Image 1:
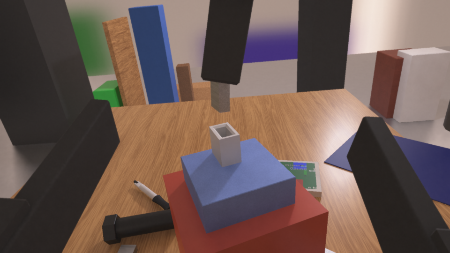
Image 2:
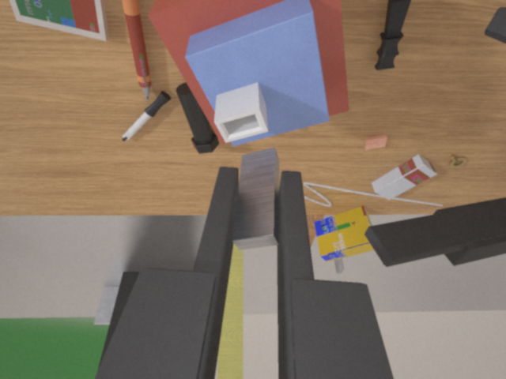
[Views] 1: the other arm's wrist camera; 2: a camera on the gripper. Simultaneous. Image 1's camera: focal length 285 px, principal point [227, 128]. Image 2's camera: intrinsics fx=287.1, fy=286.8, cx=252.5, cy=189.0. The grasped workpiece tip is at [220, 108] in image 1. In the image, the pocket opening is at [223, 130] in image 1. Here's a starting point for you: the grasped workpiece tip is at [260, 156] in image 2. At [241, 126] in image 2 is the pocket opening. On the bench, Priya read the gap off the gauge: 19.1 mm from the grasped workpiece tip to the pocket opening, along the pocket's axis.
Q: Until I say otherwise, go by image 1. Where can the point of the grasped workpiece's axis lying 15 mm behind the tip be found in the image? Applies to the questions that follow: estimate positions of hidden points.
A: [219, 84]
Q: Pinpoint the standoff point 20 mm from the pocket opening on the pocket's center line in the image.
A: [220, 102]
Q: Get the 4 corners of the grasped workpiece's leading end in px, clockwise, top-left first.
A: [211, 106], [221, 105], [229, 111], [219, 112]
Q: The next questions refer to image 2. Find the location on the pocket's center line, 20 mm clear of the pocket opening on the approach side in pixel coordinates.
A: [241, 157]
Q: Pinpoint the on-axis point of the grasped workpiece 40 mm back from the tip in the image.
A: [256, 234]
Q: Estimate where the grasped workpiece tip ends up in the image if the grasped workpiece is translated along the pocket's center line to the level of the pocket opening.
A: [259, 127]
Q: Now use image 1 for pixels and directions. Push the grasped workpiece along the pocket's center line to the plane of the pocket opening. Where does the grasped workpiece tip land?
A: [223, 136]
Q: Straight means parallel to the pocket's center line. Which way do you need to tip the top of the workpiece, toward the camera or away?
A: toward
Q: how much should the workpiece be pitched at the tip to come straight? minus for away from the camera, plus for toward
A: -5°
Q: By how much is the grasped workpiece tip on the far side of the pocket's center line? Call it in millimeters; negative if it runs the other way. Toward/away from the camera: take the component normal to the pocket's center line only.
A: -8.4
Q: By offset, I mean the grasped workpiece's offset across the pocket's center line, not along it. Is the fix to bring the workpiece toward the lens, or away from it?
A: Away from the lens, 8.4 mm.
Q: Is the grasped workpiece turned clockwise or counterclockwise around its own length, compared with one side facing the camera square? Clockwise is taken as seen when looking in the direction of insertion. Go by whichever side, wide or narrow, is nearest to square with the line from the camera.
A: Counterclockwise
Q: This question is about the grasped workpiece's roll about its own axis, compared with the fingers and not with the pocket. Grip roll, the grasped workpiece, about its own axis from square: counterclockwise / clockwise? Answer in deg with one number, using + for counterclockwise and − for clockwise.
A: 22
